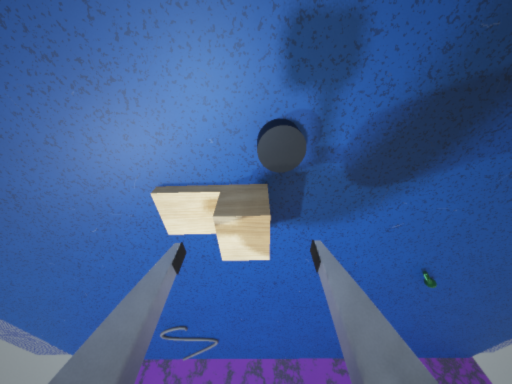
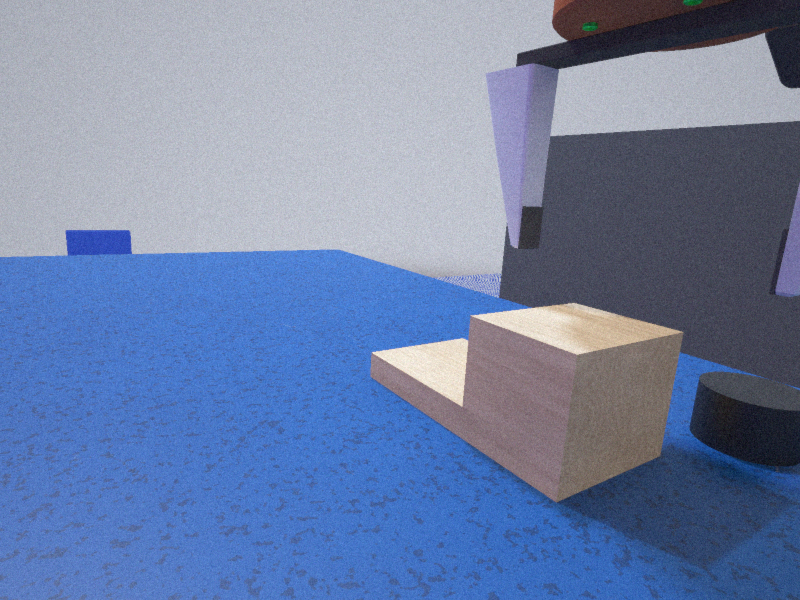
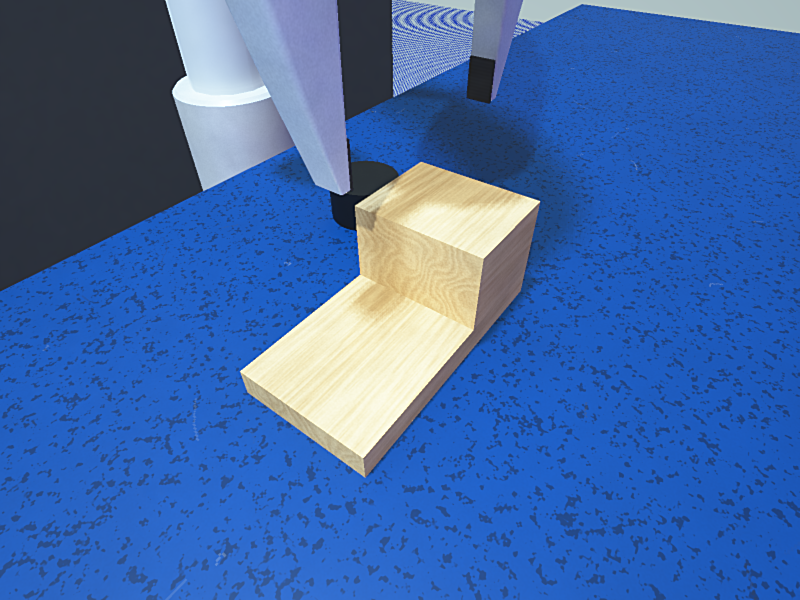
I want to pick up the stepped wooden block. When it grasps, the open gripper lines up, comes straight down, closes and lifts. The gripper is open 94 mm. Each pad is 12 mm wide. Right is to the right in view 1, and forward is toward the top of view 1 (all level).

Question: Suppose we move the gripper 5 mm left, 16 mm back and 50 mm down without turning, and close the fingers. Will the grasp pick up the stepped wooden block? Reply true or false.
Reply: true

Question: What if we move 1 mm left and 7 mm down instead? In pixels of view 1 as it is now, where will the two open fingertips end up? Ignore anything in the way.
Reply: (186, 240) and (307, 237)

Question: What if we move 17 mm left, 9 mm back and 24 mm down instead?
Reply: (177, 232) and (283, 229)
